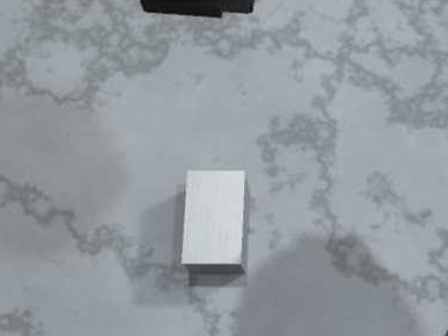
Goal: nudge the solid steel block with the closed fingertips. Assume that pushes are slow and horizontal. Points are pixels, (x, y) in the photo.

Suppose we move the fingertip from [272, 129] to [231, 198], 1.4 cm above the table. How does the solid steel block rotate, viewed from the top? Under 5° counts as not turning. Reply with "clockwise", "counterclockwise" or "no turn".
no turn
